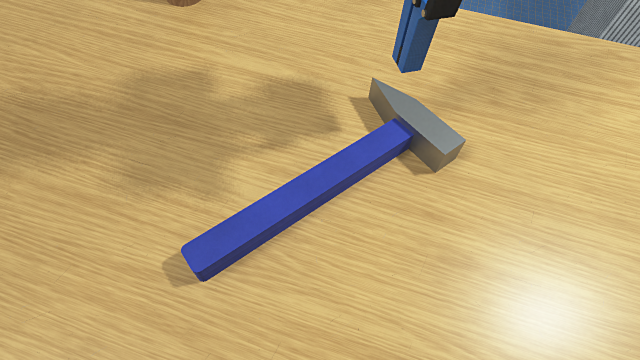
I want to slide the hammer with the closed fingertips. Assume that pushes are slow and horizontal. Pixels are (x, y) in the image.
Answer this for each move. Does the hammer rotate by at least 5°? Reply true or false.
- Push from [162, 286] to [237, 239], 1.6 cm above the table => false
